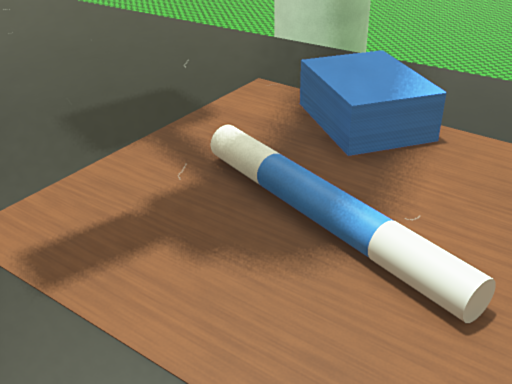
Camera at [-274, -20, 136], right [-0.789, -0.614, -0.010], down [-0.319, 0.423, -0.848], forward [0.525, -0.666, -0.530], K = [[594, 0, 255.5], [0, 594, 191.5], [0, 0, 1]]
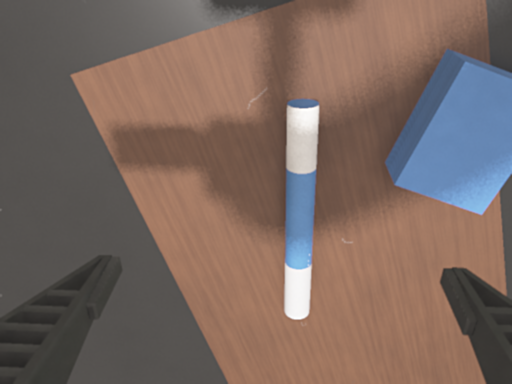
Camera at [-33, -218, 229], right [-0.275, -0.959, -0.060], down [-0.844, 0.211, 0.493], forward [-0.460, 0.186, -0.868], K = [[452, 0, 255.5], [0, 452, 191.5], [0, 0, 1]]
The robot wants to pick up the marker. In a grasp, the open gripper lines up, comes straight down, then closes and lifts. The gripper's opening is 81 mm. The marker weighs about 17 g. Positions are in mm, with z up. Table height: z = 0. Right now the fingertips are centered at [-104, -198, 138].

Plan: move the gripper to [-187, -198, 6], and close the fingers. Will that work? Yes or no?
Yes
